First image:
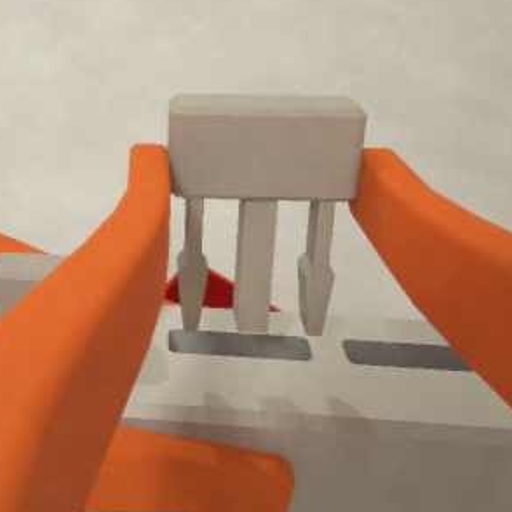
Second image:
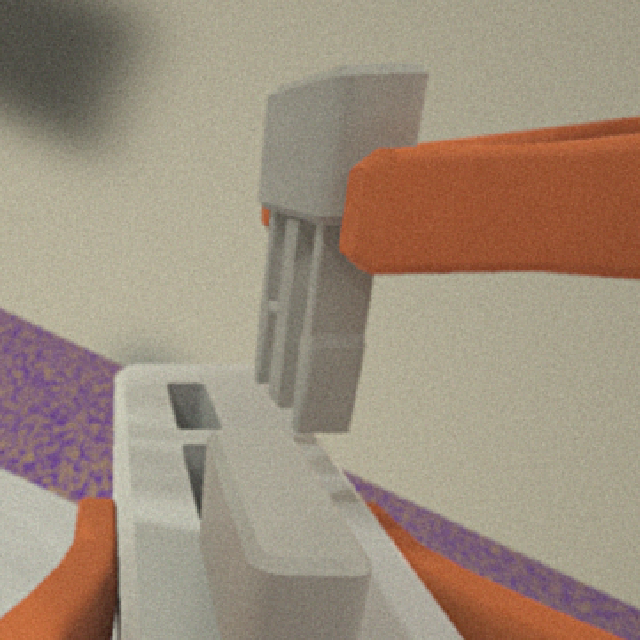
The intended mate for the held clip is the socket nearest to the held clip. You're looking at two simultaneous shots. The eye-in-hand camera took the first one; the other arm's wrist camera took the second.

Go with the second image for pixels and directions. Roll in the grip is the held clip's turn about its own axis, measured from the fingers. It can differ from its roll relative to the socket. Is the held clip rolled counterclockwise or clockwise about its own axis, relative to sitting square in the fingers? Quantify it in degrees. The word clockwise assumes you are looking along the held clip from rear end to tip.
0°
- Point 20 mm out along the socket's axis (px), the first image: [244, 250]

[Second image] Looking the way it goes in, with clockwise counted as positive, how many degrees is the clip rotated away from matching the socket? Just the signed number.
-2

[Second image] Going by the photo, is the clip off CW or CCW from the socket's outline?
It's off 2° CCW.

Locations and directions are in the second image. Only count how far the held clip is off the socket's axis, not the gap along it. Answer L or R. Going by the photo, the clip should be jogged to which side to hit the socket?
L

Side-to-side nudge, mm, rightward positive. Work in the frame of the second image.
-9.8 mm
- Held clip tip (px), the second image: [296, 402]
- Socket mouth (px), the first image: [238, 344]
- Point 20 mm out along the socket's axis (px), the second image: [227, 342]
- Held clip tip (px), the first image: [249, 322]
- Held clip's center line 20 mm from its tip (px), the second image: [315, 252]
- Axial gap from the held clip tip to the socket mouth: 11.4 mm
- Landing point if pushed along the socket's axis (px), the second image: [286, 478]
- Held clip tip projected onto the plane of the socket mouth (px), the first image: [245, 378]
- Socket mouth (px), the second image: [215, 478]
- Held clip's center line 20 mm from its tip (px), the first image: [257, 216]
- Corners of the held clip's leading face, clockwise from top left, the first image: [181, 309], [313, 314], [322, 336], [183, 331]
